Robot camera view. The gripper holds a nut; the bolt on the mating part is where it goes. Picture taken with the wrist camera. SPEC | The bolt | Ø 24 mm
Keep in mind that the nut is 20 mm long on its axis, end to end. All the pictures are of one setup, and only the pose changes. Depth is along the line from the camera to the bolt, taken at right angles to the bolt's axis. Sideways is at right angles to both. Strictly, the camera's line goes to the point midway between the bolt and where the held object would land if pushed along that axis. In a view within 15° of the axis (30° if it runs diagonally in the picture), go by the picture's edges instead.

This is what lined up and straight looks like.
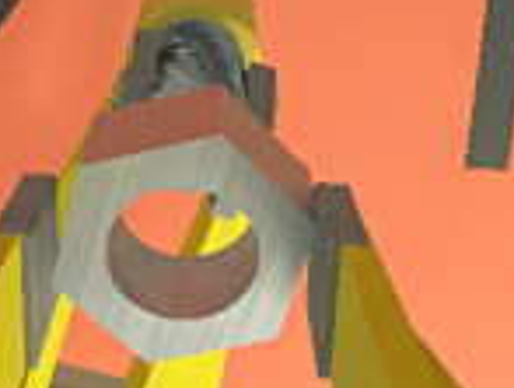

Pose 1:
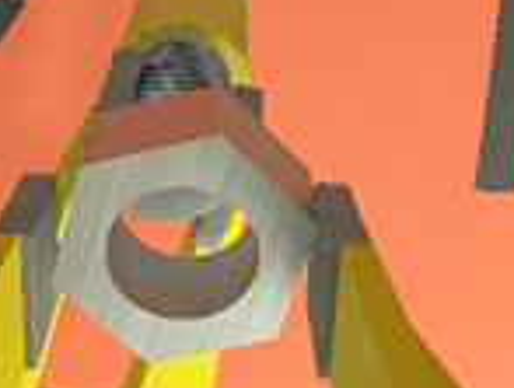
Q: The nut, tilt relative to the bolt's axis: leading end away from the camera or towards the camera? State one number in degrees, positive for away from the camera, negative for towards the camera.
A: -1
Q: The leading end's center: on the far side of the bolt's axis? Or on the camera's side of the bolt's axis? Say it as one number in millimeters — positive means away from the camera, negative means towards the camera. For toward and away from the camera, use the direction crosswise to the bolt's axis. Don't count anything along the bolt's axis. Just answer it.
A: 0.2
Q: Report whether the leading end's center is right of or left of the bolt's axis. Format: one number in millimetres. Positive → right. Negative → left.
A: 3.9
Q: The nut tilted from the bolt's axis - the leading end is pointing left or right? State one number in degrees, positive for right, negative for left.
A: -1

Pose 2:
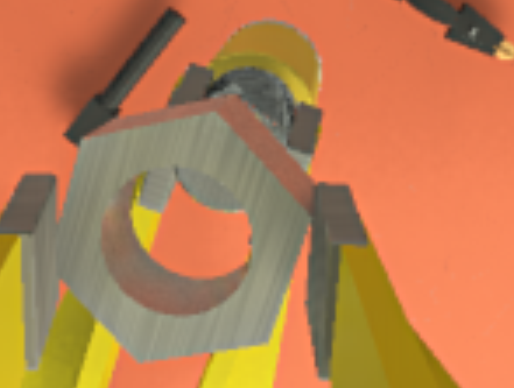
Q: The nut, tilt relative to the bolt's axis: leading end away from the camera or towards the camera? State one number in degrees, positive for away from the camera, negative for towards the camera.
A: 2
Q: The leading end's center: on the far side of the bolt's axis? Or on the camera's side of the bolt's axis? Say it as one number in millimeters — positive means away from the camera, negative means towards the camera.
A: 3.4
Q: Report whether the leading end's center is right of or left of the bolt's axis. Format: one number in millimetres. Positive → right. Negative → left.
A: -0.8
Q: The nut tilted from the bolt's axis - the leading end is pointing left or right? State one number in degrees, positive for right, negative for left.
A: 3

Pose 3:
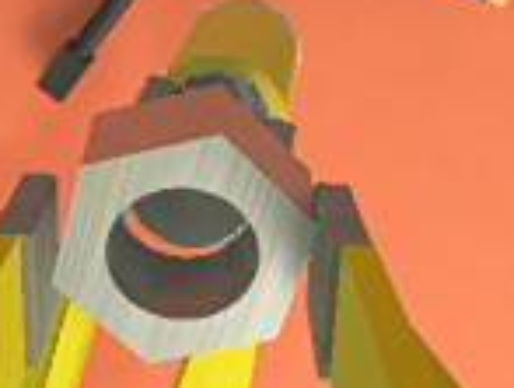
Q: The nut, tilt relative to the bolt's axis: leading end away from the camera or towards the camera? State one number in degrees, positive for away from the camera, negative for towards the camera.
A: -3
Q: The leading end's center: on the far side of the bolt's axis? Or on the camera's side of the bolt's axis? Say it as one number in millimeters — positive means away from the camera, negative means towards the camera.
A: -2.0
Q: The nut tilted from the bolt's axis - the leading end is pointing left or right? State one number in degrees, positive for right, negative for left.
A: -8

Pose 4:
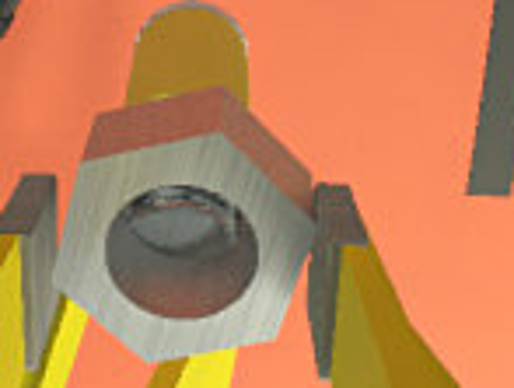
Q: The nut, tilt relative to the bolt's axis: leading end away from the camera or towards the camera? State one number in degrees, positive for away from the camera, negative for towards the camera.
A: 3
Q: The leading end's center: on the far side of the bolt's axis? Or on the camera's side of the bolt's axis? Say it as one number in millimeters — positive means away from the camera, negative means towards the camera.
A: -14.2
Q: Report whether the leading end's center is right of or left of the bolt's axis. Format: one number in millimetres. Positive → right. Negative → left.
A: 1.3
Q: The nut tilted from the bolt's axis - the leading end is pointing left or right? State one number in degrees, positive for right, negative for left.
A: 1

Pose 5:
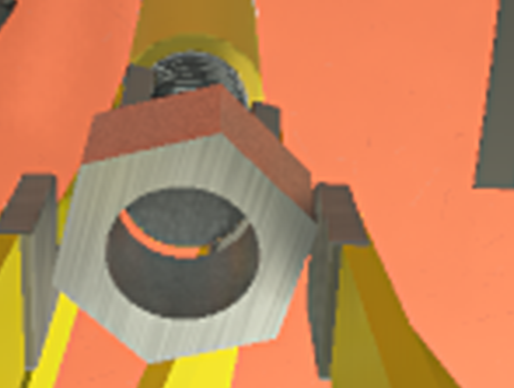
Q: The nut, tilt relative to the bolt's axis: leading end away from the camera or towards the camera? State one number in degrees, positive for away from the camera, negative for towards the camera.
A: 1
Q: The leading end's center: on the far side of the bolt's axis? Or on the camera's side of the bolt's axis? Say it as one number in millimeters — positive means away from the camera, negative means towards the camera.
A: 0.3
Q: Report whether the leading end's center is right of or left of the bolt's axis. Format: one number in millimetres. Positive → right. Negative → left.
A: 0.0
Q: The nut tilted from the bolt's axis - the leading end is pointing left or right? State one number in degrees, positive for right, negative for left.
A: 0

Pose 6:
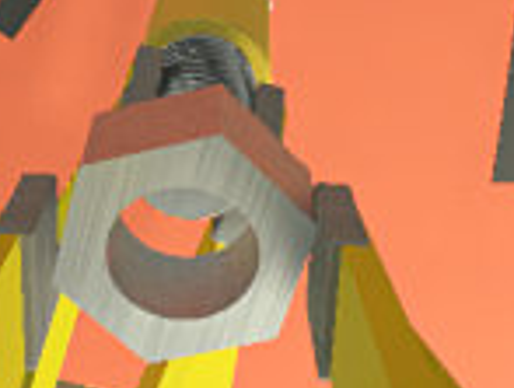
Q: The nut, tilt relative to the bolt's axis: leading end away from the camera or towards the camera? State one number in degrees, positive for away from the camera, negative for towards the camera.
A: 0
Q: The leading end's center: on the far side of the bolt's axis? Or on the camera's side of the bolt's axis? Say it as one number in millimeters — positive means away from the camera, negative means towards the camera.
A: 0.0
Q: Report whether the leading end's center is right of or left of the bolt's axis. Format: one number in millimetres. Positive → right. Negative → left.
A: 0.0
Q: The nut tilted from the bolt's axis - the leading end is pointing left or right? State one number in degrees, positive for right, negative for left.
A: -2

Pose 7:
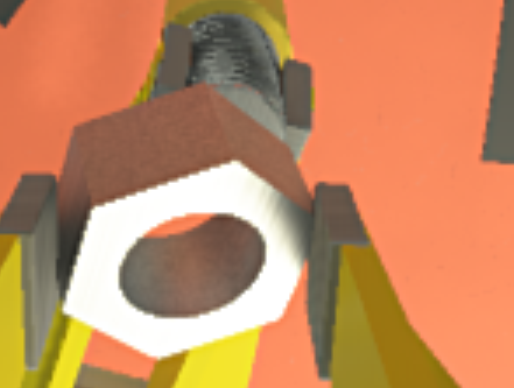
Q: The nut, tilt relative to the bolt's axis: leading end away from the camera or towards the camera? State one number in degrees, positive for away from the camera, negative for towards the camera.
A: -14
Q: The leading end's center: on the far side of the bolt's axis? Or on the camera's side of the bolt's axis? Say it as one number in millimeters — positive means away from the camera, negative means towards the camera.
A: 0.5
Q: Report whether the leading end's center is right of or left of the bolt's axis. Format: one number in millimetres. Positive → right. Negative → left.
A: -10.2
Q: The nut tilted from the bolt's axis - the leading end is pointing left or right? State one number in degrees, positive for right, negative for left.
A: -15
